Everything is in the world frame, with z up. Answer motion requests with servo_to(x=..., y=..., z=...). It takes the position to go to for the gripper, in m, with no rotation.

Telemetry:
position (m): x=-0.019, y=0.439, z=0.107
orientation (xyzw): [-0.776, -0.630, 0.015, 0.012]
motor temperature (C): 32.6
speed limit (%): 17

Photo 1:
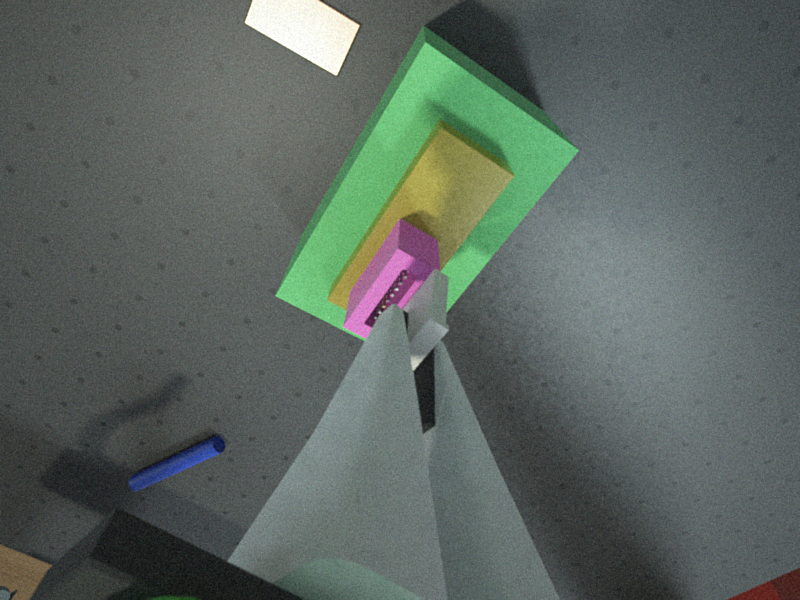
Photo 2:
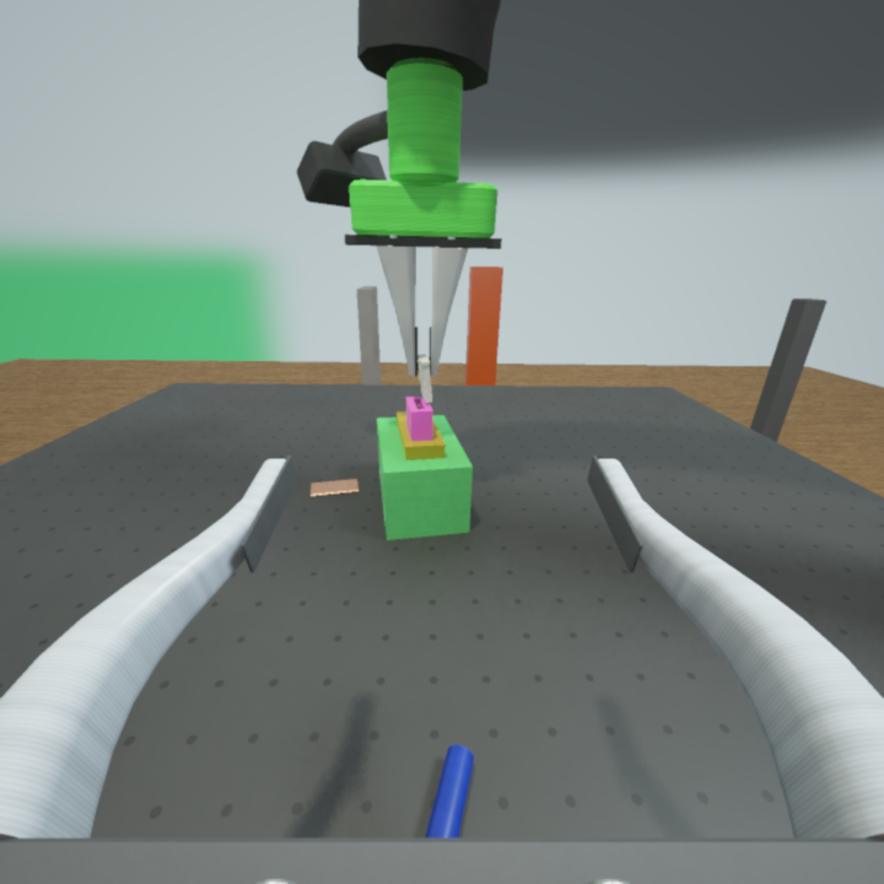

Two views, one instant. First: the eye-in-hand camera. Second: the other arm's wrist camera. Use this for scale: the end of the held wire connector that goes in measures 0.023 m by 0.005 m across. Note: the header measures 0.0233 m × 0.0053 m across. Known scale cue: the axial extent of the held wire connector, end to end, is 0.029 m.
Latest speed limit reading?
17%

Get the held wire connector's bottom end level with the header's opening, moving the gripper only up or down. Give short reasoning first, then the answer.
Now at x=-0.019, y=0.439, z=0.107
Move by x=0.000, y=0.000, z=-0.002
x: -0.019 + 0.000 = -0.019
y: 0.439 + 0.000 = 0.439
z: 0.107 - 0.002 = 0.105
So: servo_to(x=-0.019, y=0.439, z=0.105)
